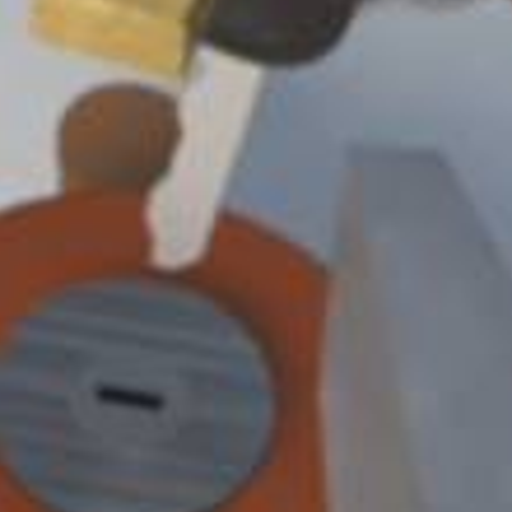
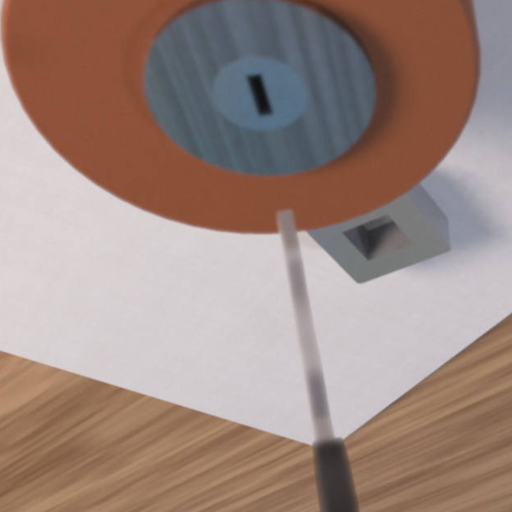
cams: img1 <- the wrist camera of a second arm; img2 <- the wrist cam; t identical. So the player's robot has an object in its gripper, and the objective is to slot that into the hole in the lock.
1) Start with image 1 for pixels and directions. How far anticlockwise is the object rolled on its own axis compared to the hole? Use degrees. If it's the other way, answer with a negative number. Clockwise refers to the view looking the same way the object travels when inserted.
-10
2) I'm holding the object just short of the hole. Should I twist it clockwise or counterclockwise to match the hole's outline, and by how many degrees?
Counterclockwise, 10 degrees.
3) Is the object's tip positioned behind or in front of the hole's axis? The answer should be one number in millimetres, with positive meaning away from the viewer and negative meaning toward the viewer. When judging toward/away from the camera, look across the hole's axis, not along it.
4
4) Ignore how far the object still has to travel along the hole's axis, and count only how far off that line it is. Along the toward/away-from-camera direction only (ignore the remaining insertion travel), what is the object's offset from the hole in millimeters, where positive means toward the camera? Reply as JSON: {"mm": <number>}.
{"mm": -4}
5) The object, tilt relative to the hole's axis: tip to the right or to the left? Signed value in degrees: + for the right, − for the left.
-9
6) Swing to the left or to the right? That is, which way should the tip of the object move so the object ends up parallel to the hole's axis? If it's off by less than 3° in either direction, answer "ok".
Right
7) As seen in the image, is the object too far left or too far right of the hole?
Too far right
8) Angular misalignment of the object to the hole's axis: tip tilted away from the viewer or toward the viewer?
Toward
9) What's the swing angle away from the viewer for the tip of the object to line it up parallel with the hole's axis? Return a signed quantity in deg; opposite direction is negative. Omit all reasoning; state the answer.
9
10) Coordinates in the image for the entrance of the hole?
(129, 398)
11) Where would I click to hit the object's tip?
(163, 260)
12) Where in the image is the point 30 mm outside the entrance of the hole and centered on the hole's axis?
(141, 239)
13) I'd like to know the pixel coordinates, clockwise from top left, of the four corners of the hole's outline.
(98, 384), (164, 395), (161, 412), (94, 400)
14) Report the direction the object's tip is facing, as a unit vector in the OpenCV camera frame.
[-0.21, 0.71, 0.67]
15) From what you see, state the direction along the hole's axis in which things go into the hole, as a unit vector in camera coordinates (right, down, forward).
[-0.04, 0.63, 0.78]
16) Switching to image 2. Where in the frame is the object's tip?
(285, 215)
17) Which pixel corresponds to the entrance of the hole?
(259, 95)
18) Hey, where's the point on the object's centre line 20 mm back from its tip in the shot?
(310, 360)
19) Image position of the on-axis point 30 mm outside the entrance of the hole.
(242, 265)
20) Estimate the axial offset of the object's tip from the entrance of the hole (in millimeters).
21 mm
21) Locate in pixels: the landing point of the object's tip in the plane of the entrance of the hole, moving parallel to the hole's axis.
(292, 102)
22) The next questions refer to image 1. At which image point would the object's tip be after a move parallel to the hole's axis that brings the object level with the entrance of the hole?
(153, 369)
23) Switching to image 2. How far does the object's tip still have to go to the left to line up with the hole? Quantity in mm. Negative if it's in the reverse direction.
5
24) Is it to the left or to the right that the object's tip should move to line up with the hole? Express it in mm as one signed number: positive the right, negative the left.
-5
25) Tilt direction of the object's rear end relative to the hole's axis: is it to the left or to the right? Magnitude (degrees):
Right, 11°
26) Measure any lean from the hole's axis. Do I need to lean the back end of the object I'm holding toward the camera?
Yes.
